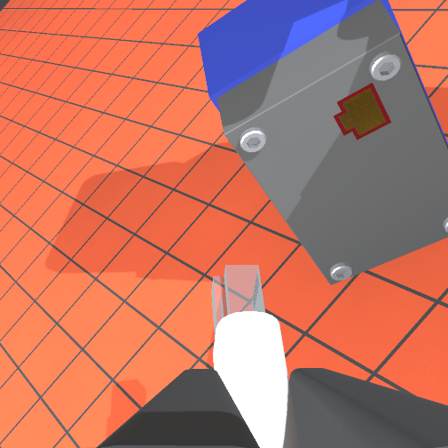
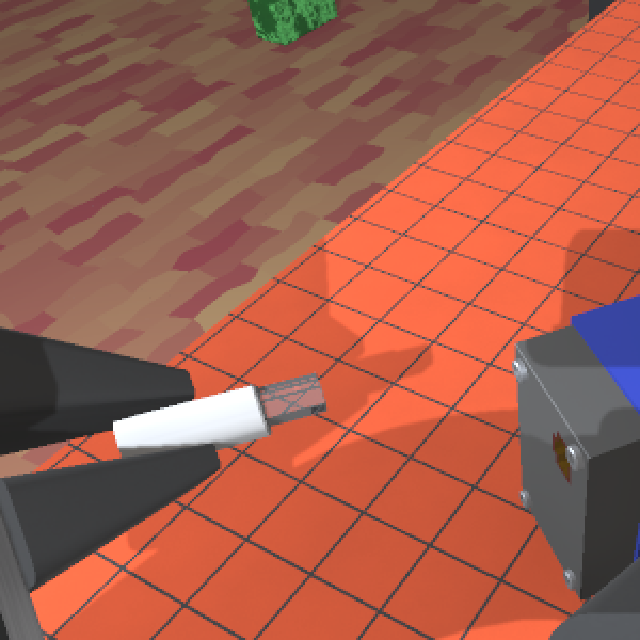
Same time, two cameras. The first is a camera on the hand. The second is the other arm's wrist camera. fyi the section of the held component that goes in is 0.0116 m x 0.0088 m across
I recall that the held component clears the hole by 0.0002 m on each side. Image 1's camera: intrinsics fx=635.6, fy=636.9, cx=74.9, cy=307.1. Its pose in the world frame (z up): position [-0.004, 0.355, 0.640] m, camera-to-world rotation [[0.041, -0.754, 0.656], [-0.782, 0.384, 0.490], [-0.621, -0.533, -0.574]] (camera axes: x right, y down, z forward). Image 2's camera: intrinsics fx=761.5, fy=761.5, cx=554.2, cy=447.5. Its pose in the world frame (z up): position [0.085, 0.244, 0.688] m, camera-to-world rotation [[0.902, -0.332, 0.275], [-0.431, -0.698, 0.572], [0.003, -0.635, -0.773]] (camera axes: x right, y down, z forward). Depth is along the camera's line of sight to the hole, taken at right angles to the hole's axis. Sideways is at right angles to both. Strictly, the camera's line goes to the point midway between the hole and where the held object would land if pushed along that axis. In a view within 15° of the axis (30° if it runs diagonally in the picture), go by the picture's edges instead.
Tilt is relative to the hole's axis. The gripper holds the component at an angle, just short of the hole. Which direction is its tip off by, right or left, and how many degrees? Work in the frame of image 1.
Right, 2.2 degrees
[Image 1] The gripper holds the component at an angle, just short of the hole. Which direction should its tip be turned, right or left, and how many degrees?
Left, 2.2 degrees
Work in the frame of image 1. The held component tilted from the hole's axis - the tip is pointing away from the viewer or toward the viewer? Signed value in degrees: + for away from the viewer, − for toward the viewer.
1.5
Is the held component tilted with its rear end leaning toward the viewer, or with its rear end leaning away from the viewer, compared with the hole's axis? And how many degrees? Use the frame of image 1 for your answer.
Toward, 1.5°
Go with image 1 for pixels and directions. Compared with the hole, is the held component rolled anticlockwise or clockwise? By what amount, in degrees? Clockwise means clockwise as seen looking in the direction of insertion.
Clockwise, 33.8°
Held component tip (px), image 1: [238, 283]
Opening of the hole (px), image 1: [364, 112]
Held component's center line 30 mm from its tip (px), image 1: [252, 403]
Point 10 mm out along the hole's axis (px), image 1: [374, 135]
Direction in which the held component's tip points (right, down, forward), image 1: [0.09, -0.75, 0.66]
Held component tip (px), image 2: [322, 394]
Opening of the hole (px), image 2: [563, 458]
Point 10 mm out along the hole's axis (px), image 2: [529, 470]
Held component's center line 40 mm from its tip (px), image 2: [159, 438]
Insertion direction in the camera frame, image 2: [0.90, -0.33, 0.28]
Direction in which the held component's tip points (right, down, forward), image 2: [0.92, -0.29, 0.28]
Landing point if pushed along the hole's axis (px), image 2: [510, 335]
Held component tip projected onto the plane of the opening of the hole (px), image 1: [213, 138]
